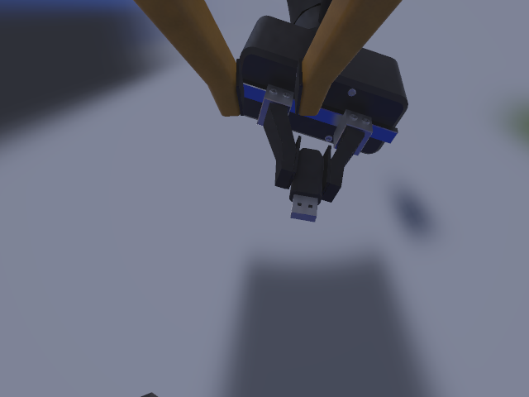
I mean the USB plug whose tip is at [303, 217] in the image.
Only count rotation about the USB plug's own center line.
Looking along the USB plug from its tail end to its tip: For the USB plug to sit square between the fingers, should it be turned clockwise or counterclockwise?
Counterclockwise

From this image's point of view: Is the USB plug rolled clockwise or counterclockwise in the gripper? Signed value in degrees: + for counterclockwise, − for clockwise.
+9.9

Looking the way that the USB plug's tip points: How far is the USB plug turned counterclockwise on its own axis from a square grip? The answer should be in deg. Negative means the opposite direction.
-9.9

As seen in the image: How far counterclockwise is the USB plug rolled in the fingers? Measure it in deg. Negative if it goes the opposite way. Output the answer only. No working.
+9.9
